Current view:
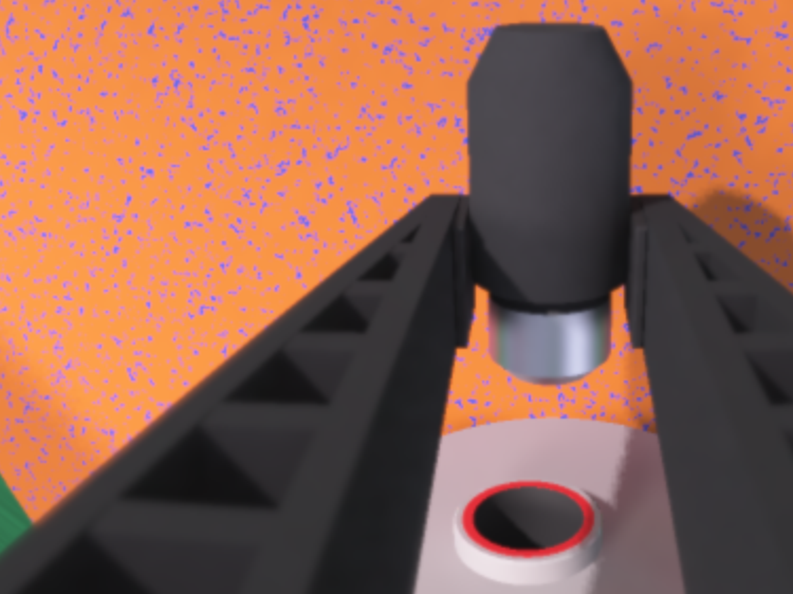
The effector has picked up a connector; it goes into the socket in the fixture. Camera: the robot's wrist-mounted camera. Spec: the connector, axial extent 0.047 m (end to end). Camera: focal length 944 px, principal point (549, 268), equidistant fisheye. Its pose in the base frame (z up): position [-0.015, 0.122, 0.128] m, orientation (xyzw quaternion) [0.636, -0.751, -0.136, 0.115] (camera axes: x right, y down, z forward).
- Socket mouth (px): (528, 517)
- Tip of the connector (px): (549, 366)
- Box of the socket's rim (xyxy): [472, 486, 584, 550]
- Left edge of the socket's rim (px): (472, 517)
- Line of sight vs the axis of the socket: 54 degrees
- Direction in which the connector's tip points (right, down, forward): [0.00, 0.94, 0.35]
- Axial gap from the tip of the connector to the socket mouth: 27.1 mm
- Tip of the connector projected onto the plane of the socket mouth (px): (549, 522)

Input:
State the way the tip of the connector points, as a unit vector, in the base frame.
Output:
[-0.99, 0.16, 0.00]

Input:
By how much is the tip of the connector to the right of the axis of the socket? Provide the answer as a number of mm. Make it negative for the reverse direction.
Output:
3.3

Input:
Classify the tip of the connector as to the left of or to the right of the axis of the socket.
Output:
Right

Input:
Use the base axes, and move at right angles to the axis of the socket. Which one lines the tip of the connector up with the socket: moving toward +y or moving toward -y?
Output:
+y

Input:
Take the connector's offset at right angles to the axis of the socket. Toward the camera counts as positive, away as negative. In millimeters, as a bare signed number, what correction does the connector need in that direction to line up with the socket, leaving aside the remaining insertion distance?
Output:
-1.4

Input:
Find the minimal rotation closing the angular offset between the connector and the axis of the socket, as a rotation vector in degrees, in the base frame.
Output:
[0, 0, 0]

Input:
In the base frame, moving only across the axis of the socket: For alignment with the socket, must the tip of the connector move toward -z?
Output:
Yes

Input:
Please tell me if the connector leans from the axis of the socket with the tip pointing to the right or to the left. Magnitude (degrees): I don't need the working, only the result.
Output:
0 degrees
